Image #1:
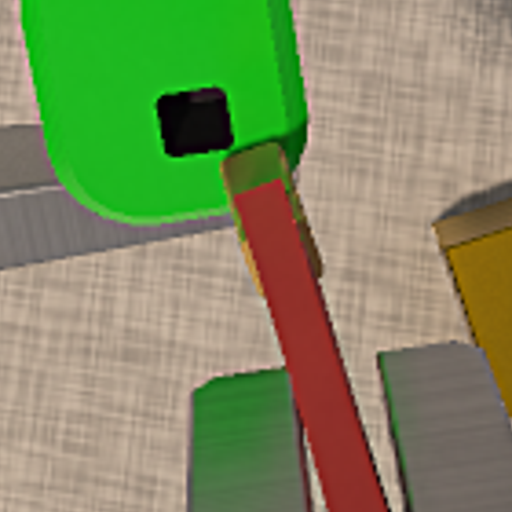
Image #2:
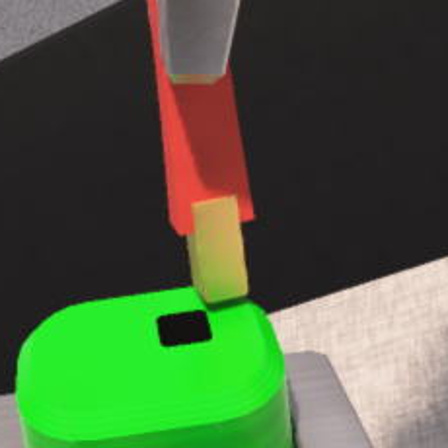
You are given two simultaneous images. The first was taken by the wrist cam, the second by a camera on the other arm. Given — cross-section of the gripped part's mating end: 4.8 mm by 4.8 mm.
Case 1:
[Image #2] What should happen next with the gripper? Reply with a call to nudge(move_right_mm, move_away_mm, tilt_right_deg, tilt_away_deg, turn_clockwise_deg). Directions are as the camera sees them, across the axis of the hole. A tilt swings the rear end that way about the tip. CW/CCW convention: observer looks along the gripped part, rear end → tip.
nudge(-4.2, -4.2, 0, -6, 10)
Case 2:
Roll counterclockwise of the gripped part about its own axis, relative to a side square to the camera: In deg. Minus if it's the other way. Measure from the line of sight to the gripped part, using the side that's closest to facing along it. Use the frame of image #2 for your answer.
15
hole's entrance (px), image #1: [195, 122]
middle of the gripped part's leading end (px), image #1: [257, 176]
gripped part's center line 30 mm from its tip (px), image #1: [343, 456]
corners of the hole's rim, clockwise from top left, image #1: [153, 95], [224, 84], [235, 148], [165, 159]
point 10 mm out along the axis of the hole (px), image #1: [198, 197]
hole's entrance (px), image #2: [183, 327]
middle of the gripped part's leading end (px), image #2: [220, 289]
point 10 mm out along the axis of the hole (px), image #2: [172, 239]
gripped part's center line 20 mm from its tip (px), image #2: [196, 104]
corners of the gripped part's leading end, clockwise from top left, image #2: [191, 284], [234, 273], [250, 294], [205, 305]
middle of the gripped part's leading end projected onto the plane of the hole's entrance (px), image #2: [221, 298]
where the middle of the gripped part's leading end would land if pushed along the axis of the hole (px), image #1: [256, 168]
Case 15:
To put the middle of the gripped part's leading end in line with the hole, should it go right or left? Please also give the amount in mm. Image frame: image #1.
left, 4.2 mm
